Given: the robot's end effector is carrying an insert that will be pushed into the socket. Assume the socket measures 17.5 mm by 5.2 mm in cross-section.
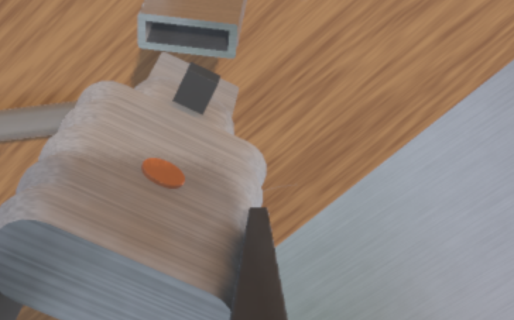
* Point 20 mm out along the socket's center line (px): (171, 89)
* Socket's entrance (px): (187, 36)
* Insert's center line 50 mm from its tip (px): (150, 196)
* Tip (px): (196, 78)
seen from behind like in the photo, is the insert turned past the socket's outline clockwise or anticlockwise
clockwise
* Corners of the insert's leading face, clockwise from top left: (164, 51), (237, 86), (228, 103), (156, 69)
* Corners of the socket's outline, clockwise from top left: (145, 20), (229, 30), (228, 51), (145, 42)
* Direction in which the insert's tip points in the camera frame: [0.03, -0.39, 0.92]
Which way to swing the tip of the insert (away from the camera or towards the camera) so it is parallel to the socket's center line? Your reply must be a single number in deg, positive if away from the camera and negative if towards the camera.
-13
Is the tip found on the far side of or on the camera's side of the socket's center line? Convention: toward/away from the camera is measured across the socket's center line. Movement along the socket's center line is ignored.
Far side
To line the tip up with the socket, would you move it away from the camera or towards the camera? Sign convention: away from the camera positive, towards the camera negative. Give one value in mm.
-1
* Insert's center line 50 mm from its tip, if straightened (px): (149, 258)
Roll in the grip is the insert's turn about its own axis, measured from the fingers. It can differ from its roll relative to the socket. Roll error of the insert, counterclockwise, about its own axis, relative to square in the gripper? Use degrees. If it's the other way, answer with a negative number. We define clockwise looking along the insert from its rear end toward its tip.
-30
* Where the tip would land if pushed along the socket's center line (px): (205, 46)
